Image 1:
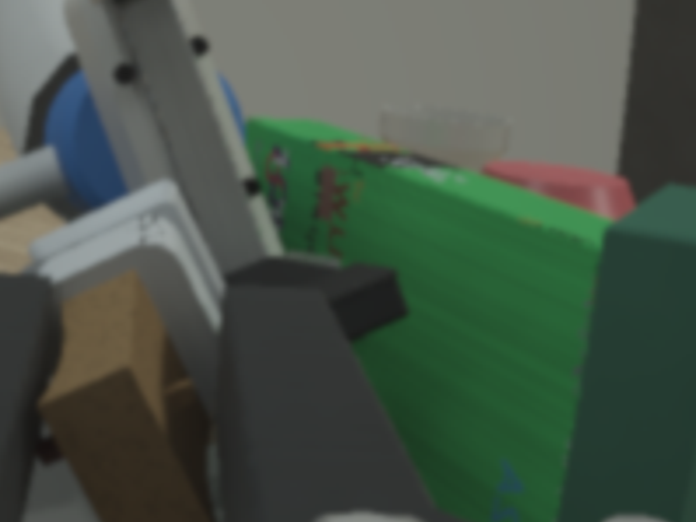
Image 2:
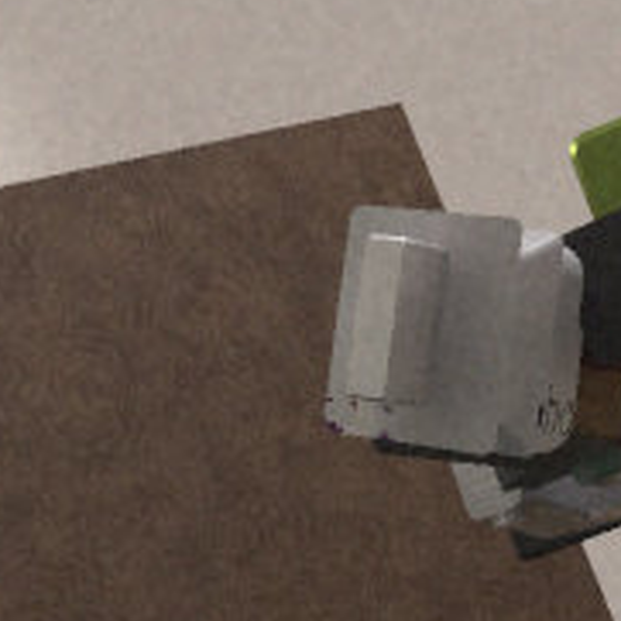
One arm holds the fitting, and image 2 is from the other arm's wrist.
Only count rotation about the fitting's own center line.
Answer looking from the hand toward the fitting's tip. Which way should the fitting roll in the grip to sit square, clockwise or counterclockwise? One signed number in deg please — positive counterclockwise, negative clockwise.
-28.9
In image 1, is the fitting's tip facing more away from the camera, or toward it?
Away
